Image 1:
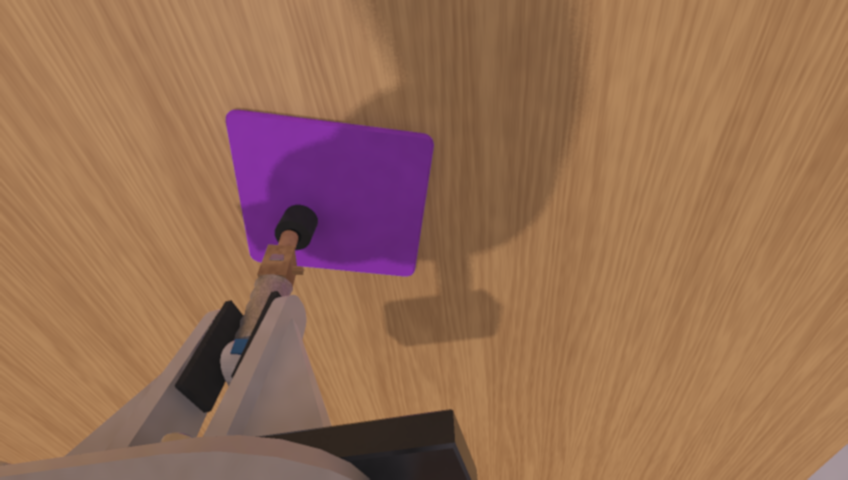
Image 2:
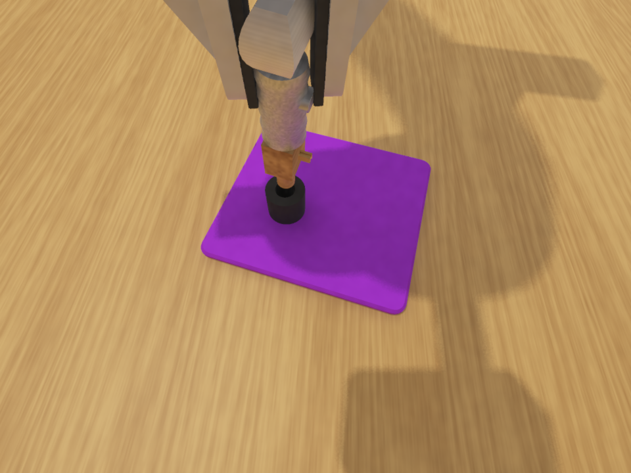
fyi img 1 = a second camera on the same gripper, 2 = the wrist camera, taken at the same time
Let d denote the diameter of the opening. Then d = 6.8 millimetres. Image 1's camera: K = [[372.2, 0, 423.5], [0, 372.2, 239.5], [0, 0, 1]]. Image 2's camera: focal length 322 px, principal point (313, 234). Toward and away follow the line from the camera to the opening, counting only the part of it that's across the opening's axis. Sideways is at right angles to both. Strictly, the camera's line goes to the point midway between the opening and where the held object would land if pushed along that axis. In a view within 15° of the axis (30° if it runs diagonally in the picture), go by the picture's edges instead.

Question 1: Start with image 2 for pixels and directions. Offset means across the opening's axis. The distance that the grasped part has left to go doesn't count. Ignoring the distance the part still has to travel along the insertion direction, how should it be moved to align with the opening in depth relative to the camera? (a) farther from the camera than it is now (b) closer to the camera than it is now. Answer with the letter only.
b

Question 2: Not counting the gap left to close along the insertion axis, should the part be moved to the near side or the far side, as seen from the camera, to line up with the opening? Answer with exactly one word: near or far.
near

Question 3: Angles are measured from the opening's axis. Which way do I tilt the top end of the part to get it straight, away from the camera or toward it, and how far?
Away from the camera, 7 degrees
